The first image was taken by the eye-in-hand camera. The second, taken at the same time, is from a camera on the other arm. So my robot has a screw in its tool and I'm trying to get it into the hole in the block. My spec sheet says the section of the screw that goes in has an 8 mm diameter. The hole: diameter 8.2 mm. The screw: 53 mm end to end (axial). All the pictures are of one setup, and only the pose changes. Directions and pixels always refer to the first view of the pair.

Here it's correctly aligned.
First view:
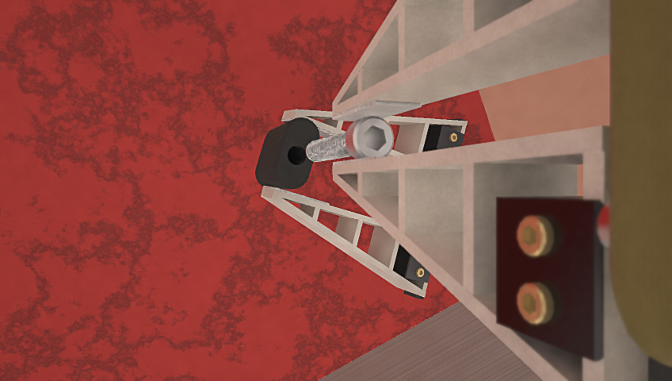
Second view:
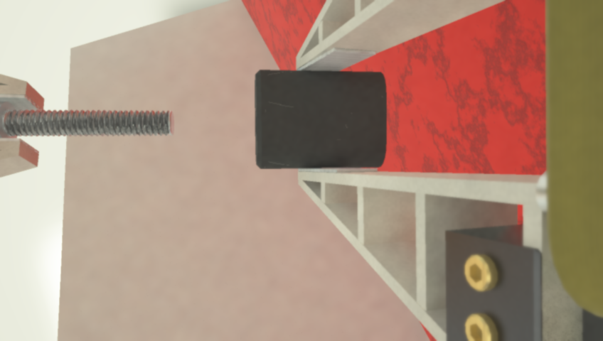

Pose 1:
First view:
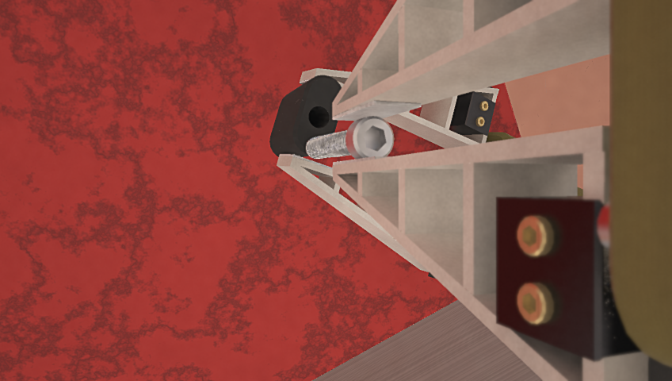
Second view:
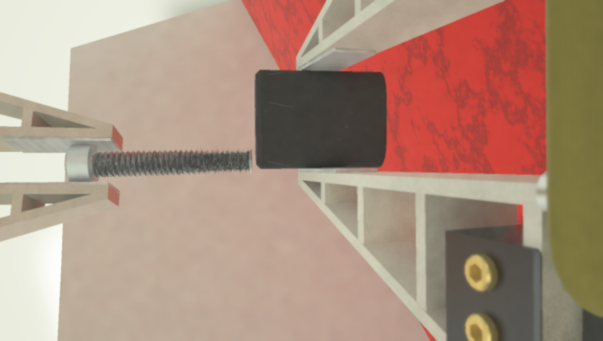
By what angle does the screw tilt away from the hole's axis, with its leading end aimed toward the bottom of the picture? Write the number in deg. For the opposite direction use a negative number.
-1

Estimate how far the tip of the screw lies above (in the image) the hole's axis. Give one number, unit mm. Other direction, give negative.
-10.6
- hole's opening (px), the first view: (318, 117)
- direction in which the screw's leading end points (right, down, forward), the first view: [-0.35, -0.03, 0.94]
